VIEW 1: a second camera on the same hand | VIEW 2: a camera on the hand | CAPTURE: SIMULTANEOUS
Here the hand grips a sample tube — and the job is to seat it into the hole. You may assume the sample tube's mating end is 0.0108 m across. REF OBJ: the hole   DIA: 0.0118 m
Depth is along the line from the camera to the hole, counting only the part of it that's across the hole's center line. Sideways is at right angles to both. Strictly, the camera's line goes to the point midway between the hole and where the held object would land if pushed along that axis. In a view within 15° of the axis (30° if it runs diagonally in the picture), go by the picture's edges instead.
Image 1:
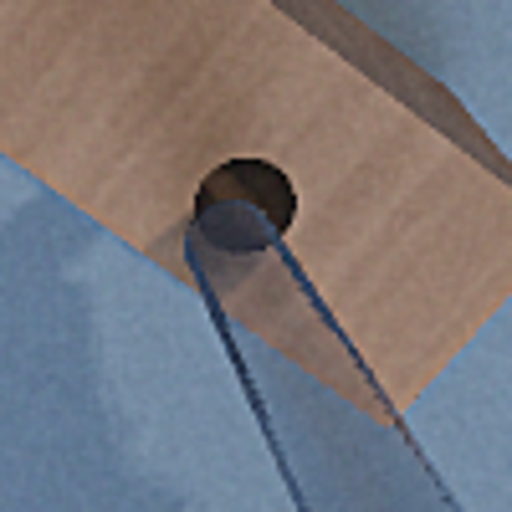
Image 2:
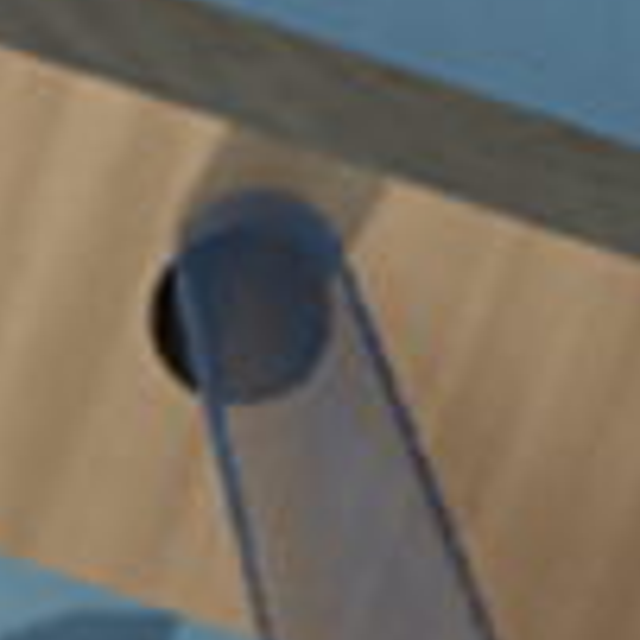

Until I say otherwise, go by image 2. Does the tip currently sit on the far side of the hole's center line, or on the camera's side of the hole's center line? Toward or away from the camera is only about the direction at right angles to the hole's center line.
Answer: camera's side

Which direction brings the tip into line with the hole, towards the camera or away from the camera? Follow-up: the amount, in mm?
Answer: away, 3.6 mm

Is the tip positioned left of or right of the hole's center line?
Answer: right

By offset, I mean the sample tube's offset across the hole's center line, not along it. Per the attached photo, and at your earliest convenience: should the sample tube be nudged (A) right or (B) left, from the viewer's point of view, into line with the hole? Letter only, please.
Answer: B

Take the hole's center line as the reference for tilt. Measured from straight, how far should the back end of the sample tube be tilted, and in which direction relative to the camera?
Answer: 7°, toward the camera

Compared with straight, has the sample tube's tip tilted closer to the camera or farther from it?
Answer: Closer to the camera.
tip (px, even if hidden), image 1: (229, 243)
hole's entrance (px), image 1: (245, 205)
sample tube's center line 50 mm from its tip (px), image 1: (344, 451)
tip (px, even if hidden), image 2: (256, 262)
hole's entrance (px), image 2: (240, 317)
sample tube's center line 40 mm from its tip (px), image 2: (366, 608)
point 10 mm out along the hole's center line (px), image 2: (261, 370)
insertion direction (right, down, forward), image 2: [0.05, -0.16, 0.99]
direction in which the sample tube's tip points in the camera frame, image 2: [0.04, -0.29, 0.96]
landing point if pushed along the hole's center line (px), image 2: (252, 254)
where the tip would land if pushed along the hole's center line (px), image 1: (226, 236)

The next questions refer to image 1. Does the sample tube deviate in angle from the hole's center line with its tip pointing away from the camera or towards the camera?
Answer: away

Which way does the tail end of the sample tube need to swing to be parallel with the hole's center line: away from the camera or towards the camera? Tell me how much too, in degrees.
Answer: away, 6 degrees
